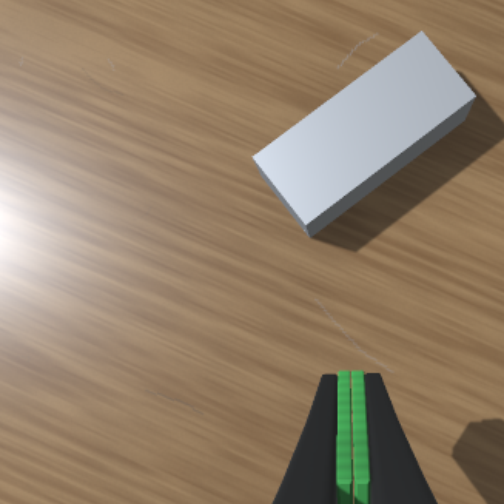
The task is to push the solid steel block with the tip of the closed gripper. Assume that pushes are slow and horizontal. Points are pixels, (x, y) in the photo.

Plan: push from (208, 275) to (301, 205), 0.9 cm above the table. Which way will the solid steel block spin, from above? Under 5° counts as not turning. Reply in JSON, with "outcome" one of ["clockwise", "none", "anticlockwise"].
{"outcome": "none"}
